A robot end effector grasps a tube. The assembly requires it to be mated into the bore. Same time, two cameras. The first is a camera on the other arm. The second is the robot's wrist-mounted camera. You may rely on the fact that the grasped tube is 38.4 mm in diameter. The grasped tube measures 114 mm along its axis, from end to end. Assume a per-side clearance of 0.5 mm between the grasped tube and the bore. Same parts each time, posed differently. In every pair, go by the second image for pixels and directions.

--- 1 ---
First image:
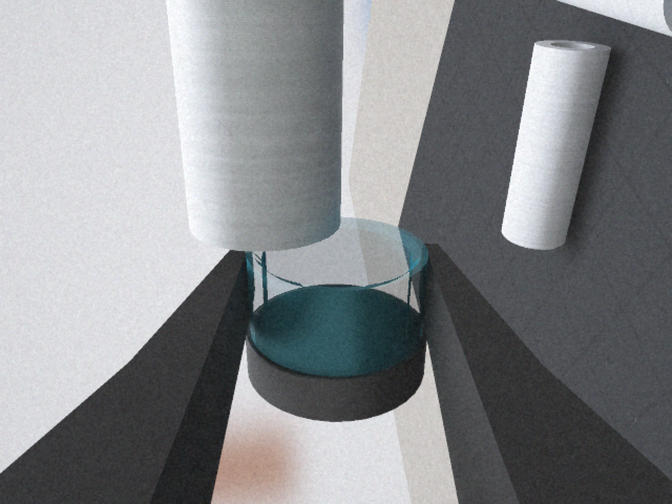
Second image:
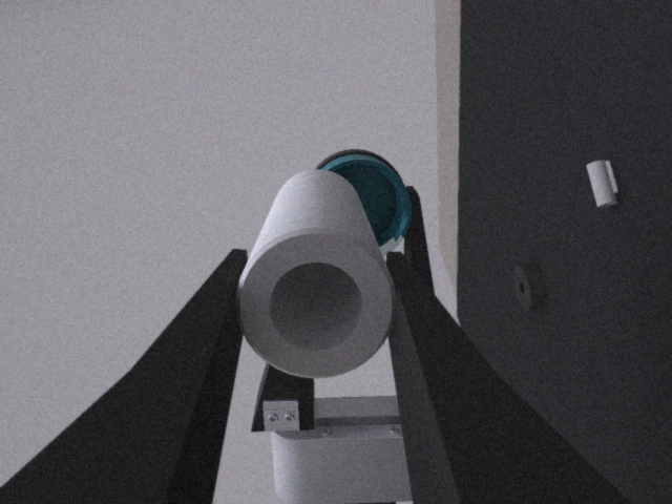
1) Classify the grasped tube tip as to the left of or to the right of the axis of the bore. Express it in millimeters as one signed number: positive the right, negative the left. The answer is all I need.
-18.4
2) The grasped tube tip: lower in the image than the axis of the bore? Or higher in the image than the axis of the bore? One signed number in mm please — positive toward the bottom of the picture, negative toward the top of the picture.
-0.9
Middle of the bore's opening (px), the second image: (359, 212)
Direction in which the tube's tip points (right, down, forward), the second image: [-0.03, -0.26, 0.97]

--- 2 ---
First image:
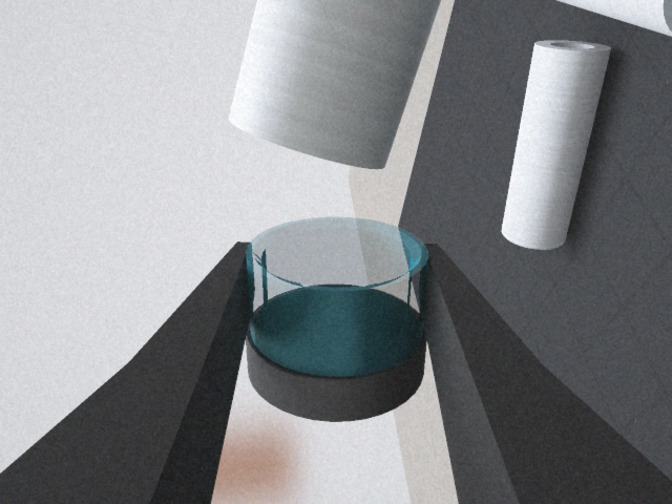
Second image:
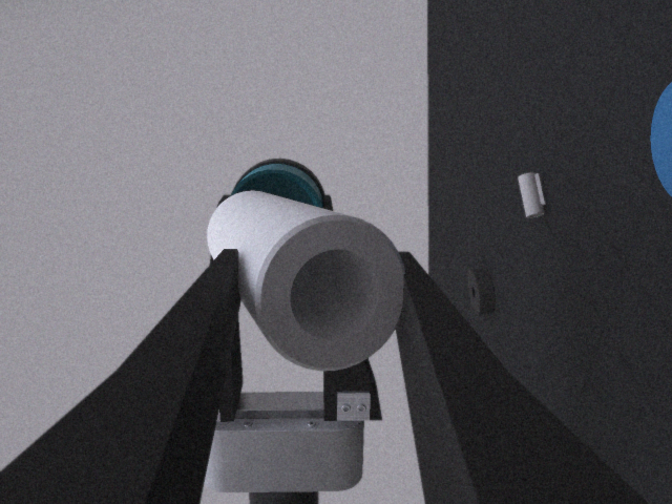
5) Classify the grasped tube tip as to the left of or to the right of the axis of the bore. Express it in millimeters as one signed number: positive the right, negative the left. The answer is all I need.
-7.2
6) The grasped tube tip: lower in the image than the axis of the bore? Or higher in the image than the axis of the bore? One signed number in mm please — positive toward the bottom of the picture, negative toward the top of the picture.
1.4
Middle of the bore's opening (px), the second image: (274, 218)
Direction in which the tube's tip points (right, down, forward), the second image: [-0.31, -0.15, 0.94]

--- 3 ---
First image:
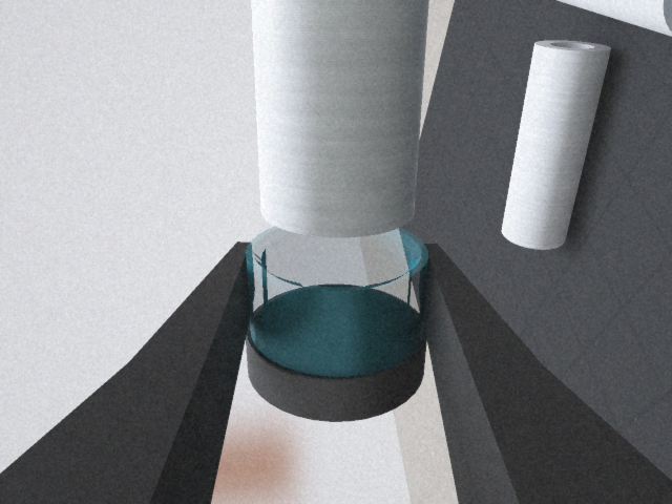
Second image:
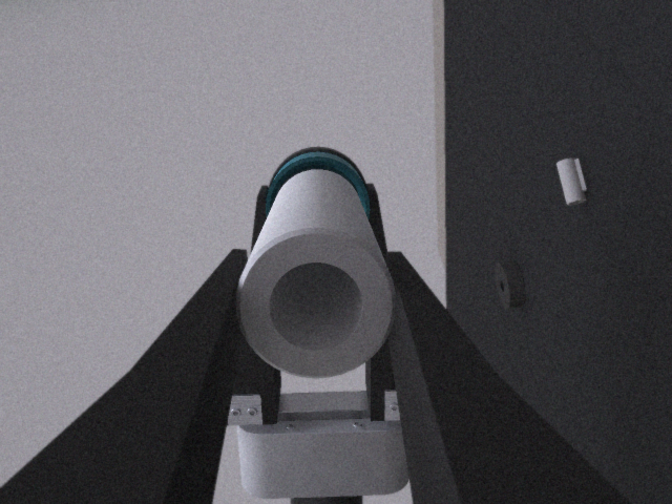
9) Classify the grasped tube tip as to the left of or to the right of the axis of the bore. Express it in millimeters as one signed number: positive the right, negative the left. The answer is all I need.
0.0
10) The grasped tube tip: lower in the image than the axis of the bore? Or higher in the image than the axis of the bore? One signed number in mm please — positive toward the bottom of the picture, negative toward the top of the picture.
0.0
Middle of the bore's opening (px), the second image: (317, 209)
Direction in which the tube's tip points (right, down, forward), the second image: [-0.03, -0.26, 0.97]
